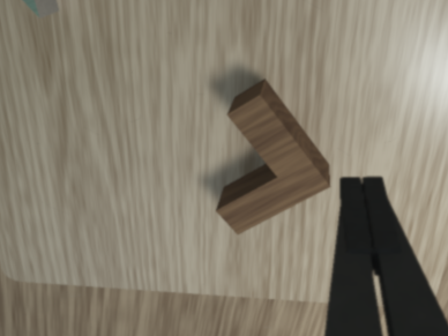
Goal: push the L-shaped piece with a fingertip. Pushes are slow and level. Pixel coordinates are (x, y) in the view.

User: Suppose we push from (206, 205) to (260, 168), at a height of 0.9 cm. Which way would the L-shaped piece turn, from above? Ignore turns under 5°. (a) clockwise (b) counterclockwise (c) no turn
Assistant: c
